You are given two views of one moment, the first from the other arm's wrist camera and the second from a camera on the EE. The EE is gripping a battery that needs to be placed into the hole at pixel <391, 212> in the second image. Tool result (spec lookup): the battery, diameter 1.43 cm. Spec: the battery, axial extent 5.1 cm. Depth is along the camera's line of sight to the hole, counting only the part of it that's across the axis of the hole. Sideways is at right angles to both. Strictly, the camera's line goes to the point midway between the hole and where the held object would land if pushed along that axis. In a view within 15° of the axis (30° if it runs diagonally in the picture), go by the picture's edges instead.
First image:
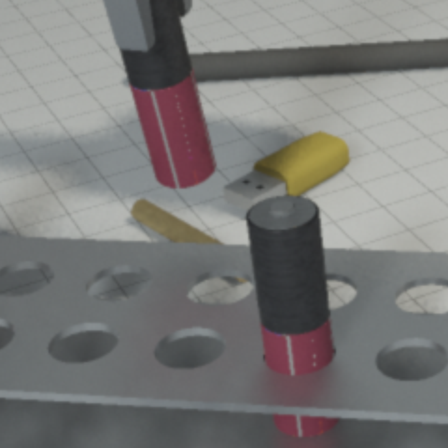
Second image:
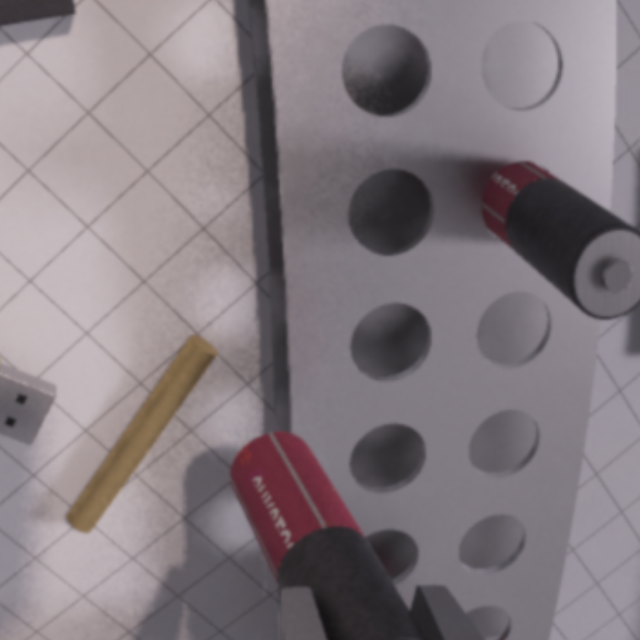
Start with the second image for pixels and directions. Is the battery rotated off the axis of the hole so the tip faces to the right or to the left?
Left
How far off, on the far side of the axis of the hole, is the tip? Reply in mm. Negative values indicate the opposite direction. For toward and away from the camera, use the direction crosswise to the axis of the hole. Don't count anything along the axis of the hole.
21.6
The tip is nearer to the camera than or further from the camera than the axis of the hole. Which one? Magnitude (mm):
Further, 21.6 mm
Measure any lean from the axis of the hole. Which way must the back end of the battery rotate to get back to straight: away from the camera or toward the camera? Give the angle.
Toward the camera, 5.2°
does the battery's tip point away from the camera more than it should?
no
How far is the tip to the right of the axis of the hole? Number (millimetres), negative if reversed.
-38.1
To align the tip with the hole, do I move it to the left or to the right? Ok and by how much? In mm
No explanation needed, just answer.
Right, 38.1 mm
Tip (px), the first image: (186, 171)
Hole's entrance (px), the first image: (323, 291)
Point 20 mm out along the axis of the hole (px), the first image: (314, 211)
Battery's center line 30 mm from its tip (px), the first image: (156, 57)
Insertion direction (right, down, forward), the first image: [0.06, 0.81, 0.59]
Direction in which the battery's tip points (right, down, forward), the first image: [0.12, 0.72, 0.68]
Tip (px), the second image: (271, 468)
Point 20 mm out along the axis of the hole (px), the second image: (431, 253)
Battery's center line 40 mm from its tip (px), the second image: (358, 630)
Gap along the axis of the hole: 15.3 mm
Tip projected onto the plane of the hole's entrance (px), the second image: (256, 423)
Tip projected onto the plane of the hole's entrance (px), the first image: (195, 228)
